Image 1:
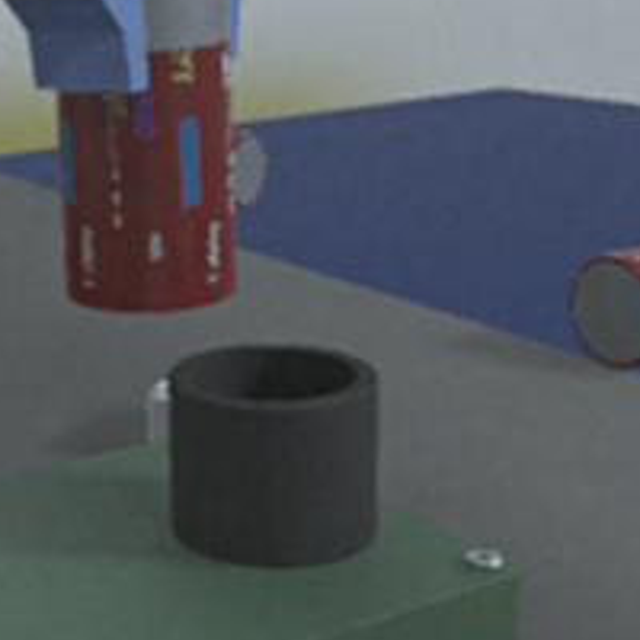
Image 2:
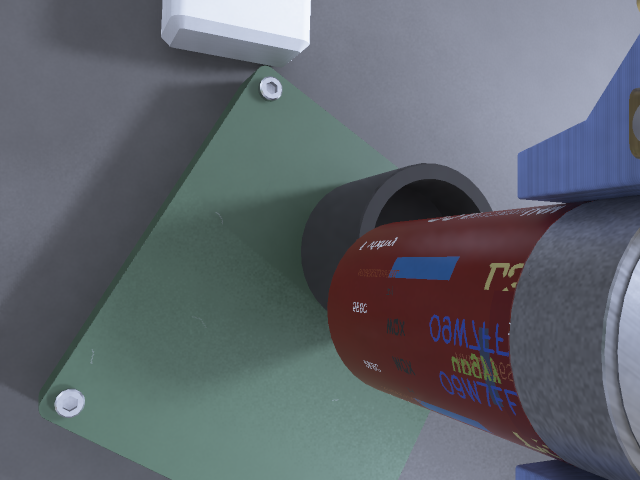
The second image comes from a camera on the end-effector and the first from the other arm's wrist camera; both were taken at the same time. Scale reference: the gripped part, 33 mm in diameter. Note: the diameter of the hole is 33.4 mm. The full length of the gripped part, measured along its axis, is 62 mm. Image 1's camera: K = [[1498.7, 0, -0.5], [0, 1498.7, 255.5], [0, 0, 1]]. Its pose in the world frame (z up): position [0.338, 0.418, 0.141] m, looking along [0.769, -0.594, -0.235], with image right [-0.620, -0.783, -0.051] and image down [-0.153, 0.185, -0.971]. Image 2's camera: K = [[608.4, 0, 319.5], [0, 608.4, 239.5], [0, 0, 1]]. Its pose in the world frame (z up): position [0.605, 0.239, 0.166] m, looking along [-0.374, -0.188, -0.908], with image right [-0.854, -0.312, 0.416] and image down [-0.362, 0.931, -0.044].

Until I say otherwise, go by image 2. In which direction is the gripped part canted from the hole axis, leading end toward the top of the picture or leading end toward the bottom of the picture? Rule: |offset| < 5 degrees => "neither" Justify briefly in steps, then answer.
Leading end at [403, 306]
30 mm back along its center line: [510, 320]
If it were straight, that would be at [512, 318]
The difference has a component of 2.5 px toward the bottom of the picture
At about 6.74 px/mm, that's 2.5 / 6.74 = 0.4 mm
Its tail end leans asin(0.4 / 30) = 1° that way, so its leading end points toward the top of the picture
Answer: neither
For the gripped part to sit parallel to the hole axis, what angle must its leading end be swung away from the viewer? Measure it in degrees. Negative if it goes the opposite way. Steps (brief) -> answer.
If it were straight, the gripped part would be seen about 33° from end-on
It's seen about 32° from end-on
Its tail end leans 33 - 32 = 1° toward the viewer, so its leading end points away from the viewer
Answer: -1
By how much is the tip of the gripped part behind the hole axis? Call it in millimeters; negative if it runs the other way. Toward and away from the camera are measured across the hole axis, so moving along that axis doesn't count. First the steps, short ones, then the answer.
Image 2: leading end at [403, 306], hole at [434, 249]
Image 1: leading end at [151, 291], hole at [271, 373]
Let g be the gap along the axis, d the offset away from image 2's camera, and s the offset downward in image 2
s ≈ 12.3 mm
In image 2 it looks -6.4 mm out along the axis: 0.58 g + 0.81 d - 0.06 s = -6.4
In image 1 it looks 15.8 mm out along the axis: 0.95 g - 0.12 d - 0.29 s = 15.8
Solving: g = 17.9 mm, d = -19.8 mm
Answer: -19.8
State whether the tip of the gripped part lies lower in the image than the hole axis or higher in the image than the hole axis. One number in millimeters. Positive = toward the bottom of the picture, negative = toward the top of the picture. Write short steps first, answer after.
Leading end at [403, 306], hole at [434, 249]
Gap along the axis ≈ 17.9 mm
Pushed straight in, it lands at [359, 302]
Its miss has a component of 54.0 px toward the bottom of the picture
Scale that way ≈ 4.39 px/mm
Offset = 54.0 / 4.39 = 12.3 mm
Answer: 12.3
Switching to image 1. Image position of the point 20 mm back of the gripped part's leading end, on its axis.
[146, 190]
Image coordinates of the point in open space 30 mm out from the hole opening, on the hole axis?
[270, 224]
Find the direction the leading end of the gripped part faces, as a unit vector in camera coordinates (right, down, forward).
[0.06, 0.97, 0.24]
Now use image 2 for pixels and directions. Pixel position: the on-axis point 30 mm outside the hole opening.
[526, 244]
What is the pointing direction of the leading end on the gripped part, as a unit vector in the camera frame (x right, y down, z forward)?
[-0.41, 0.03, 0.91]
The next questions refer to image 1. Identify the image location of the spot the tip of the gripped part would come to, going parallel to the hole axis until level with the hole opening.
[153, 378]
